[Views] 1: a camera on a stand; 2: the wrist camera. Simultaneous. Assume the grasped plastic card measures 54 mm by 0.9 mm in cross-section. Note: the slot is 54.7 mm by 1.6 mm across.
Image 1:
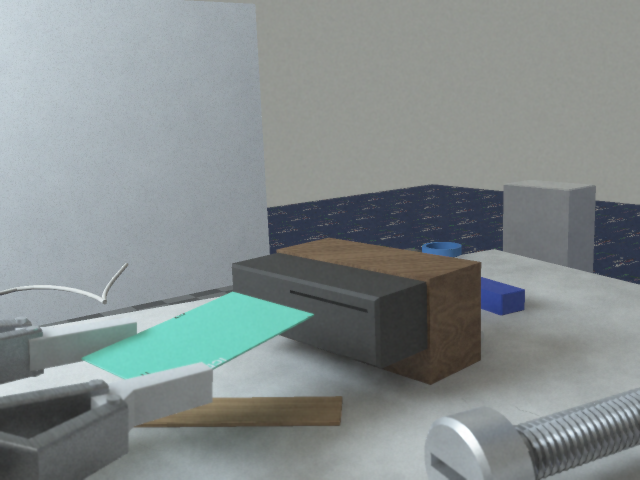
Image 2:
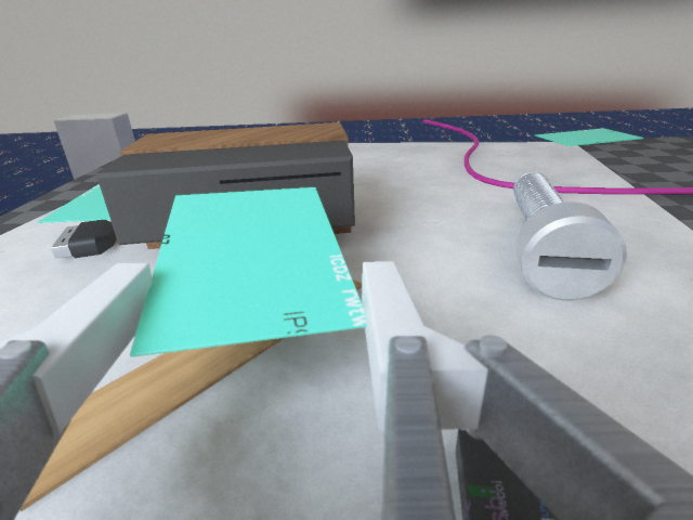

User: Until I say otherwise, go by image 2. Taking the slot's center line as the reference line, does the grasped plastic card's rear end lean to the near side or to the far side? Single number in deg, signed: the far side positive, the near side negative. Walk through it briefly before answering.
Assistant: Leading end at x=247, y=192
50 mm back along its center line: x=251, y=258
If it were straight, that would be at x=231, y=246
The difference has a component of 8.7 px to the far side
At about 3.01 px/mm, that's 8.7 / 3.01 = 2.9 mm
Its rear end leans asin(2.9 / 50) = 3° that way, so its leading end points to the near side
=> 3
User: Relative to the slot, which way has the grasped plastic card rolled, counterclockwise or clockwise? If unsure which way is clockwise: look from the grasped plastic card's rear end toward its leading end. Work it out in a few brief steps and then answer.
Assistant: Across its leading end, its midline runs from x=179, y=196 to x=311, y=188
Matched to the slot, that would run from x=180, y=199 to x=311, y=185
So it's rolled about 3° clockwise
=> Clockwise
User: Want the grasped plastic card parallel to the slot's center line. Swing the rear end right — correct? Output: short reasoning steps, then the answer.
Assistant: Leading end at x=247, y=192
50 mm back along its center line: x=251, y=258
If it were straight, that would be at x=231, y=246
The difference has a component of 22.1 px right
At about 3.48 px/mm, that's 22.1 / 3.48 = 6.4 mm
Its rear end leans asin(6.4 / 50) = 7° that way, so its leading end points left
=> No
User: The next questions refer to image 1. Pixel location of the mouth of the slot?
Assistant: x=326, y=300
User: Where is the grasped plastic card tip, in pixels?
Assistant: x=271, y=303
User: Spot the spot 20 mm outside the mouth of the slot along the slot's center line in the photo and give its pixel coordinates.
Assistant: x=296, y=310
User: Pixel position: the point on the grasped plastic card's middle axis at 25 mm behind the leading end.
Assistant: x=233, y=321
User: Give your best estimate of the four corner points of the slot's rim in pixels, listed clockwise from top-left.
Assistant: x=290, y=290, x=366, y=309, x=366, y=312, x=291, y=293
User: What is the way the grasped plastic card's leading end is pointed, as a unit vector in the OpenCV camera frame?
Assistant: [0.64, -0.27, 0.72]
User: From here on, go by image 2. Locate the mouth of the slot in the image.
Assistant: x=281, y=178
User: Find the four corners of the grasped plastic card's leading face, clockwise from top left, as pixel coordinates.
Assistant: x=179, y=195, x=311, y=187, x=311, y=189, x=180, y=197
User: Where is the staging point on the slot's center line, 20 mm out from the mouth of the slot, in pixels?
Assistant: x=279, y=191
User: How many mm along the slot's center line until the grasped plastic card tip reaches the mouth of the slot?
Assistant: 24.9 mm
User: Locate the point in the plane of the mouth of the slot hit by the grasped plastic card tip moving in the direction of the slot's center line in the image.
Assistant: x=253, y=174
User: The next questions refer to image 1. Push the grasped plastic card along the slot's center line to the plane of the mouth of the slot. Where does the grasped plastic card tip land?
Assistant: x=309, y=291
